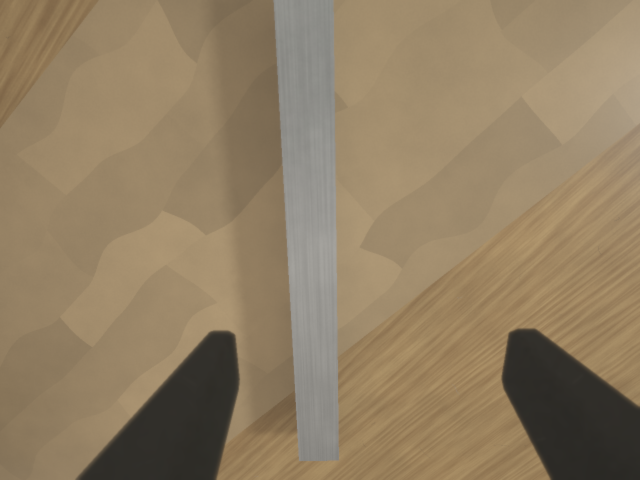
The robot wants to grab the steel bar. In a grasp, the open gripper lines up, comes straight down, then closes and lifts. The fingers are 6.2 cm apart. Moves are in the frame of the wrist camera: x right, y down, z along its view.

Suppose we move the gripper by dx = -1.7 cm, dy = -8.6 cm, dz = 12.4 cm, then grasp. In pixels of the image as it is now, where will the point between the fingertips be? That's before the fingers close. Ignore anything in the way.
(310, 123)

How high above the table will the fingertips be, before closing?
1.5 cm

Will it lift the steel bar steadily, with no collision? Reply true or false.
false
